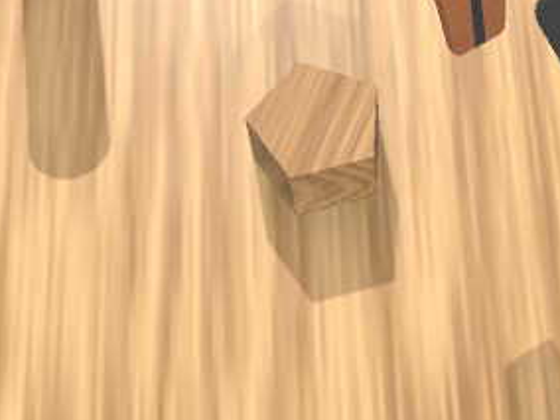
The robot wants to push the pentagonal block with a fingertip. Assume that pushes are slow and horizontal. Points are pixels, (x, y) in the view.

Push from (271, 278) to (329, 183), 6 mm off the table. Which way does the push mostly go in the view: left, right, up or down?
up

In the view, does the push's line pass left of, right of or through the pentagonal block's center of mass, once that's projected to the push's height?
Right of it

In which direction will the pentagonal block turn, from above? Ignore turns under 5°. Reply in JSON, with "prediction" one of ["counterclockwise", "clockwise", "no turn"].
{"prediction": "counterclockwise"}
